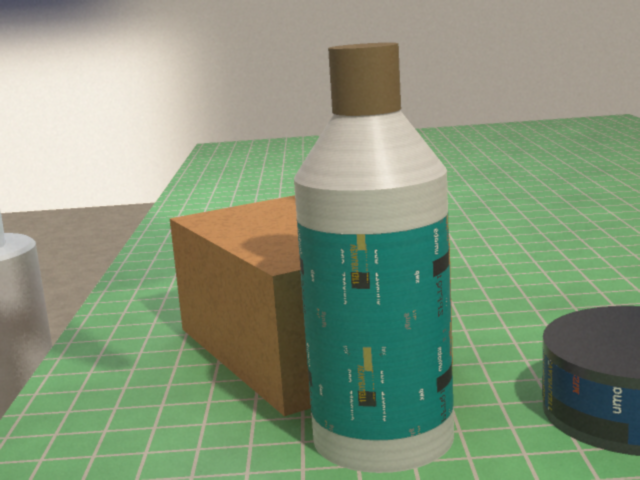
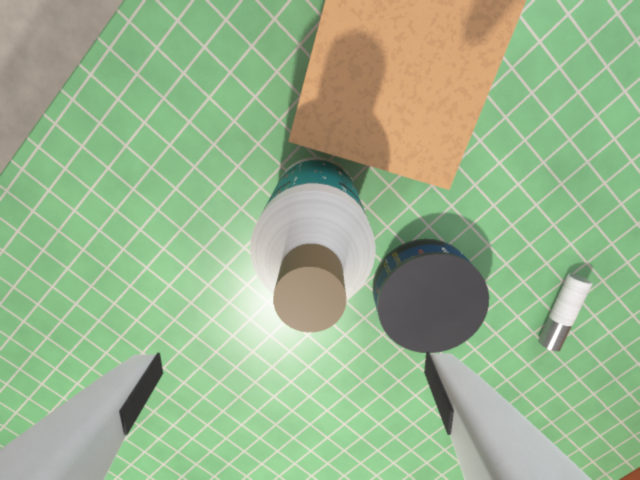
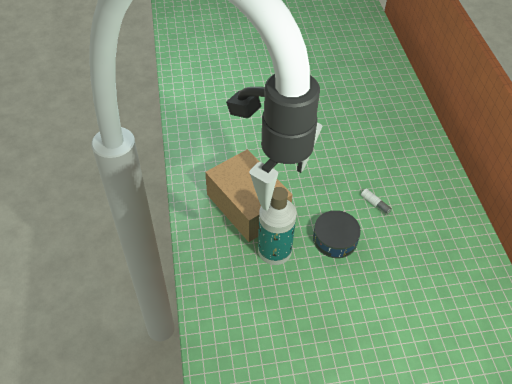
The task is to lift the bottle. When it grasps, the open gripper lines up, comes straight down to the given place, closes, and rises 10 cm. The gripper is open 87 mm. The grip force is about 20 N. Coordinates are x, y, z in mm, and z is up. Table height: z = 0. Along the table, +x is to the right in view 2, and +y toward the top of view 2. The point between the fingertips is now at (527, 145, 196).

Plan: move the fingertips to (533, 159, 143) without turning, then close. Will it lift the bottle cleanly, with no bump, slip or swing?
Yes
